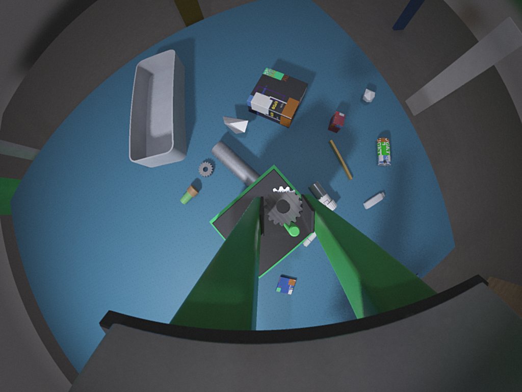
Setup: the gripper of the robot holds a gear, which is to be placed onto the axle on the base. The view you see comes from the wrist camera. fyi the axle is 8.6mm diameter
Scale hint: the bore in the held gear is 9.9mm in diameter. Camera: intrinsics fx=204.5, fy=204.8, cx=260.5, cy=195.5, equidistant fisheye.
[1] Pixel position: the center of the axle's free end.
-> (294, 231)
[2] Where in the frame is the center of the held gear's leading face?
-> (282, 206)
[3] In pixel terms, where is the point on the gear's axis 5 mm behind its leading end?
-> (282, 206)
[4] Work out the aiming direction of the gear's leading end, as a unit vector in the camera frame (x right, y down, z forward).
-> [0.04, 0.04, 1.00]
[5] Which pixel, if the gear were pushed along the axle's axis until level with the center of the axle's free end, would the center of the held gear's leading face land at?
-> (281, 206)
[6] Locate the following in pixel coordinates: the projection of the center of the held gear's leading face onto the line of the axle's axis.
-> (295, 232)
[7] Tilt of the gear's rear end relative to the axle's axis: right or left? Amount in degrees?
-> 0°
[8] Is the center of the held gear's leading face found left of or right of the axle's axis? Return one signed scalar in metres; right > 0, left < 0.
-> -0.0100
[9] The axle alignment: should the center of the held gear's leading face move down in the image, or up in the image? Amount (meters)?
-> 0.0194 m down
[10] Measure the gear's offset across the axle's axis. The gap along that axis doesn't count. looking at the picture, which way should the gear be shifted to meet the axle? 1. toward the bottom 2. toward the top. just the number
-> 1
